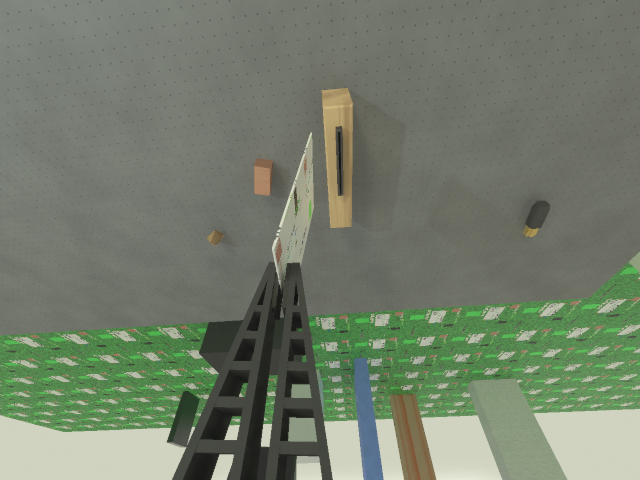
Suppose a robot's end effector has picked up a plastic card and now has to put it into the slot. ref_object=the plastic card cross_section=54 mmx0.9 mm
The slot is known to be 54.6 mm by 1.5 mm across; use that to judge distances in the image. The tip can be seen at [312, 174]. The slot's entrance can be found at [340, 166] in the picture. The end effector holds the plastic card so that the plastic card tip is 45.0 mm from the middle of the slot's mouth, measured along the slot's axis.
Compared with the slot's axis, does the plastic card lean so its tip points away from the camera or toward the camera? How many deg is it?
3° toward

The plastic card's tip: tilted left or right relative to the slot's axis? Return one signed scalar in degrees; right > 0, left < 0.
8

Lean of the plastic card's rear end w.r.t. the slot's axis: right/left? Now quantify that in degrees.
8° left

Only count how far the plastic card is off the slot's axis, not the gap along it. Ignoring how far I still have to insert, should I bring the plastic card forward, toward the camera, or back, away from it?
I should bring it back.

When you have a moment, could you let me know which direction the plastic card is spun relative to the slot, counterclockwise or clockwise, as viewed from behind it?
Clockwise

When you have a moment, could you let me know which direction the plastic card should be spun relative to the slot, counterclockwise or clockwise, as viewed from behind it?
Counterclockwise

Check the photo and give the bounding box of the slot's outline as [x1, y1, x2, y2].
[338, 133, 341, 193]

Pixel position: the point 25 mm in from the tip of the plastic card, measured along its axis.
[305, 199]

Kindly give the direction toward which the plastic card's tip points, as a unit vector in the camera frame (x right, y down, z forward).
[0.13, -0.73, 0.67]

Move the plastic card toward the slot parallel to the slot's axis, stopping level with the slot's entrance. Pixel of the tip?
[312, 143]

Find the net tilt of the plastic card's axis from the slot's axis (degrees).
9
